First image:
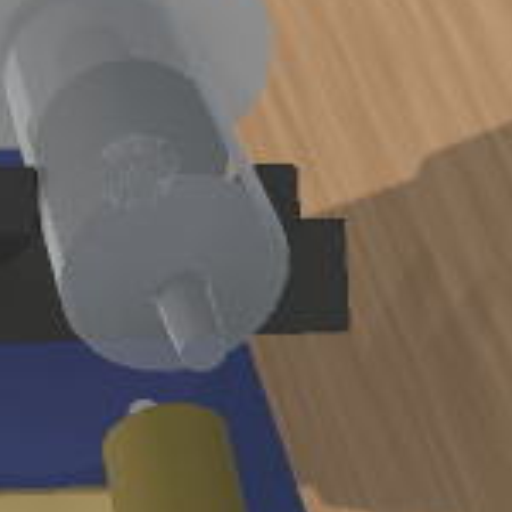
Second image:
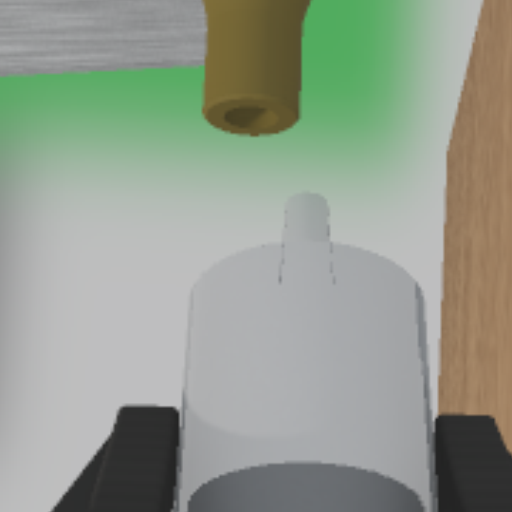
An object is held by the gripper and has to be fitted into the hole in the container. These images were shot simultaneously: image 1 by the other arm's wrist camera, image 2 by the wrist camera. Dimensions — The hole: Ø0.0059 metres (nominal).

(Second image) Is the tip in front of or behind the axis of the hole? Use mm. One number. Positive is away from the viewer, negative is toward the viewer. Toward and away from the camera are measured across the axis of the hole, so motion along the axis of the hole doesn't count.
-3.0
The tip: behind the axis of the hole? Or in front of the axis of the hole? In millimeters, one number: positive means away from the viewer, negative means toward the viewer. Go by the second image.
-3.0
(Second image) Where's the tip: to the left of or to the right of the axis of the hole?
Right
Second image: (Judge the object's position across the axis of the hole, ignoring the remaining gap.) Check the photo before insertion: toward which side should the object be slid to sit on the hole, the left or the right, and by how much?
The left, 6.2 mm
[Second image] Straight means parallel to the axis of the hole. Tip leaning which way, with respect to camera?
Away from the camera.
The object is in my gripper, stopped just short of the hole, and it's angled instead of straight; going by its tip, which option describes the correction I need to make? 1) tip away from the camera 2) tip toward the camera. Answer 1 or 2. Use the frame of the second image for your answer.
2
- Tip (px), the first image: (204, 352)
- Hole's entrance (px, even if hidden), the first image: (164, 436)
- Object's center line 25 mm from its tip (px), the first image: (151, 211)
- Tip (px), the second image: (306, 205)
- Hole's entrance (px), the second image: (251, 117)
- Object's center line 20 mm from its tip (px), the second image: (306, 376)
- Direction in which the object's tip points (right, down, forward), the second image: [0.02, -0.80, 0.60]
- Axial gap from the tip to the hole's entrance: 11.0 mm
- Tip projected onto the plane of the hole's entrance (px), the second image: (309, 108)
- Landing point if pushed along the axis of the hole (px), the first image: (227, 452)
